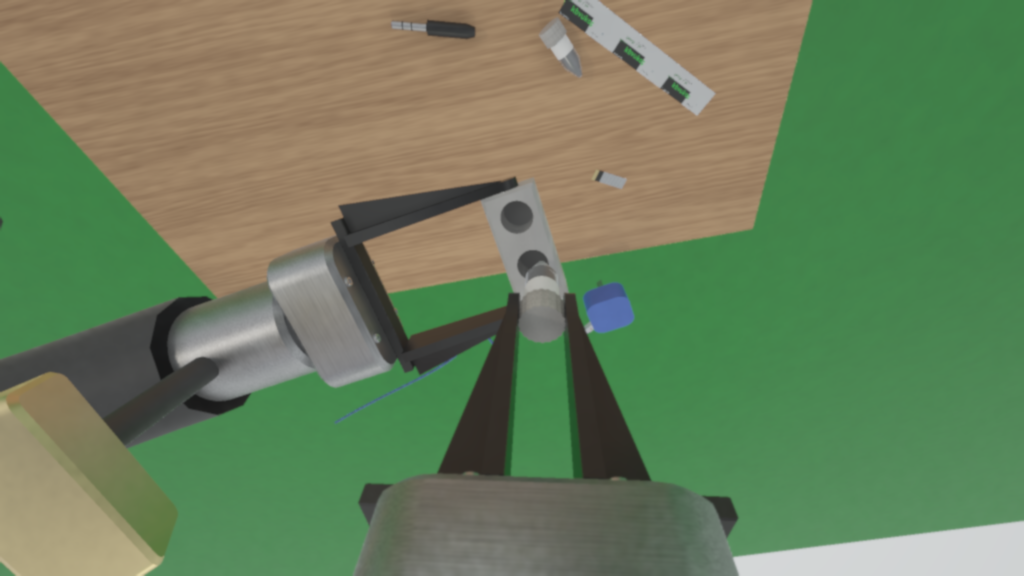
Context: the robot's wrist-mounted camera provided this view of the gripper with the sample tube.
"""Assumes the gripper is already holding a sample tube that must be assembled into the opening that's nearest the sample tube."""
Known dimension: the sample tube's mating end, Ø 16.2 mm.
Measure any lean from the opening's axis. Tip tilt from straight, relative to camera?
14° toward the camera.
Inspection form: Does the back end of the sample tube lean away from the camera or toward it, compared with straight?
The back end leans 14° away from the camera.
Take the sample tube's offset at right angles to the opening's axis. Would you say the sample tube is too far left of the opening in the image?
No
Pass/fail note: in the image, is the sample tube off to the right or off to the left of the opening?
Off to the right
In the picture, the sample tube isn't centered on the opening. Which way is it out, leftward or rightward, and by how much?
Rightward, 4.6 mm
